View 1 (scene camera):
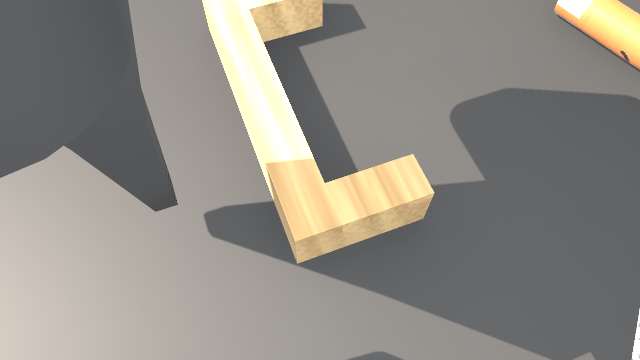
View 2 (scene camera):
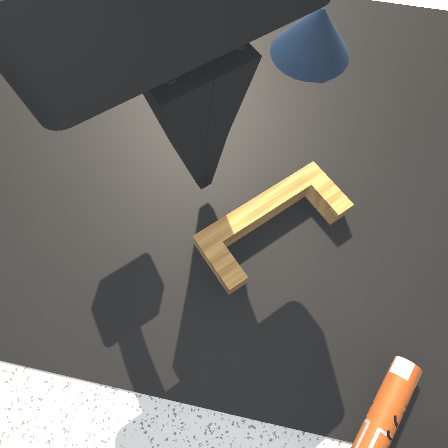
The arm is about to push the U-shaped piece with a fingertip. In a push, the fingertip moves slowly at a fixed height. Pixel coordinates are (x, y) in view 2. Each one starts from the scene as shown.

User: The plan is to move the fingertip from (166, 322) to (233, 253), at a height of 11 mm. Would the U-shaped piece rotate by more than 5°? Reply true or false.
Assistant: false

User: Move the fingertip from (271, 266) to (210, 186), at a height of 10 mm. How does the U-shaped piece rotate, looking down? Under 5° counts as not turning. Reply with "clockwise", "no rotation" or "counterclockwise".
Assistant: clockwise

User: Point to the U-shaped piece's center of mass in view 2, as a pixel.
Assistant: (267, 217)

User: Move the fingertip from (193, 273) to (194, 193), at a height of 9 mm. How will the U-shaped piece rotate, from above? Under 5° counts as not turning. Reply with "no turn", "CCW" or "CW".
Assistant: CW

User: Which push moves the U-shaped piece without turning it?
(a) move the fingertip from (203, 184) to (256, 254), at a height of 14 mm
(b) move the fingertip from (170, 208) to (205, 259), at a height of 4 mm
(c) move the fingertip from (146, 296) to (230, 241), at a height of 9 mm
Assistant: (c)

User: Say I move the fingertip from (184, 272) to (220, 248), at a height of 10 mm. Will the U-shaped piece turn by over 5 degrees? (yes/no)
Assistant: no

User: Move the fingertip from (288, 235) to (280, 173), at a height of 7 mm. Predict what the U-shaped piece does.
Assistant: It slides, and turns counterclockwise by about 20° (seen from above).

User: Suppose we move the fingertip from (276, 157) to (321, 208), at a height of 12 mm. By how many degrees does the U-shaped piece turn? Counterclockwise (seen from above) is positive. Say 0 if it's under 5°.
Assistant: -27

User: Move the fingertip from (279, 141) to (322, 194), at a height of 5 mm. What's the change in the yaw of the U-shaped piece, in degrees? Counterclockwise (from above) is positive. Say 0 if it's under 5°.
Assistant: -18
